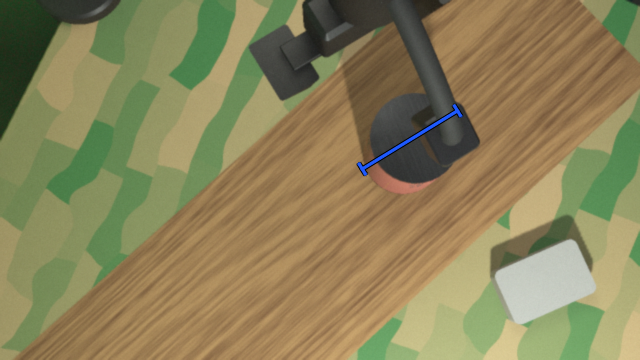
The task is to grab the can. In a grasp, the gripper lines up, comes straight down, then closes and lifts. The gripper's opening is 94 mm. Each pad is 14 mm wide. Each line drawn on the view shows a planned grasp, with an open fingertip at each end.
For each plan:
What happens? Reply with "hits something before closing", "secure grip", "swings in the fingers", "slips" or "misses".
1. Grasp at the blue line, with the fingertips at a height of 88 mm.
secure grip
